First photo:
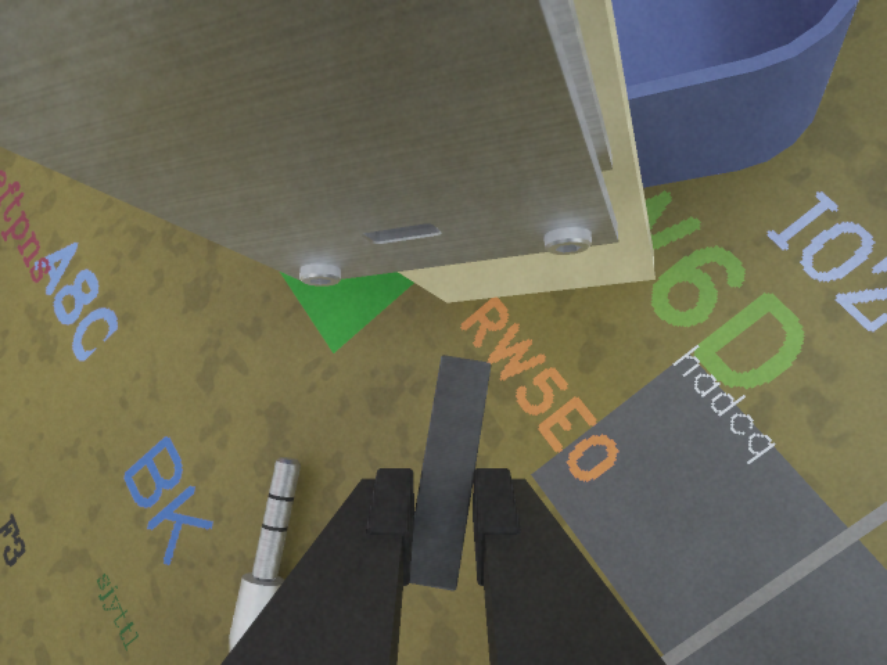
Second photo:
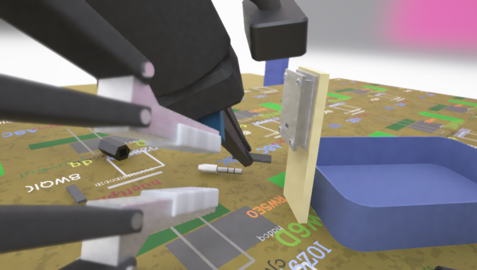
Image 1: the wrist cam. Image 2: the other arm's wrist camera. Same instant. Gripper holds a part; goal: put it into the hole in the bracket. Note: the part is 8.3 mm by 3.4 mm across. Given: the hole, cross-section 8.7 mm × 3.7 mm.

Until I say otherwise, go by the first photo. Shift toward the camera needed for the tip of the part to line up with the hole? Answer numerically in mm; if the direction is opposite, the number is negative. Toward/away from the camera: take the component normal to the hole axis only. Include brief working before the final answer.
The first photo: tip at (466, 359), hole at (401, 234)
The second photo: tip at (271, 159), hole at (286, 125)
Let g be the gap along the axis, d the offset away from the first photo's camera, and s the offset to the right in the first photo
s ≈ 8.5 mm
In the first photo it looks 20.4 mm out along the axis: 0.94 g + 0.34 d - 0.02 s = 20.4
In the second photo it looks 30.8 mm across the axis (down is positive): 0.79 d + 0.62 s = 30.8
Solving: g = 10.2 mm, d = 32.3 mm
=> 32.3
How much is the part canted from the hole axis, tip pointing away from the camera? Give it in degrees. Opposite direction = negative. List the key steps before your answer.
If it were straight, the part would be seen about 81° from end-on
It's seen about 81° from end-on
Its rear end leans 81 - 81 = 0°
=> 0
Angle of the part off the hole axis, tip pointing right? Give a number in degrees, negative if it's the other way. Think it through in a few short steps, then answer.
Tip at (466, 359)
30 mm back along its center line: (435, 548)
If it were straight, that would be at (472, 551)
The difference has a component of 36.6 px left
At about 6.43 px/mm, that's 36.6 / 6.43 = 5.7 mm
Its rear end leans asin(5.7 / 30) = 11° that way, so its tip points right
=> 11
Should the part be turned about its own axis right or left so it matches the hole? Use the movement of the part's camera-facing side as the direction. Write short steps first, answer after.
Across its tip, its midline runs from (441, 355) to (491, 364)
Matched to the hole, that would run from (442, 357) to (490, 362)
So it's rolled about 20° right
=> Left
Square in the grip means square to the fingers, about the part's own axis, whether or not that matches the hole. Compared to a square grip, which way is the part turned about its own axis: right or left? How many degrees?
0°
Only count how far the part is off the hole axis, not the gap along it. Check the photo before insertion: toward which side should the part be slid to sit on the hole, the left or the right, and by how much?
The left, 8.5 mm
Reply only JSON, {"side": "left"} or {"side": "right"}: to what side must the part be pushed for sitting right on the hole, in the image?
{"side": "left"}
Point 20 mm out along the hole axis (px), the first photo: (403, 404)
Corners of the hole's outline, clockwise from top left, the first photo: (361, 234), (429, 223), (441, 234), (375, 243)
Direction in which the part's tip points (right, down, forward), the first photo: [0.17, -0.97, 0.18]
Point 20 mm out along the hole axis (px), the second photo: (264, 125)
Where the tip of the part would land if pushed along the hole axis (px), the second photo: (281, 159)
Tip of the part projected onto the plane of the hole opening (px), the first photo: (464, 299)
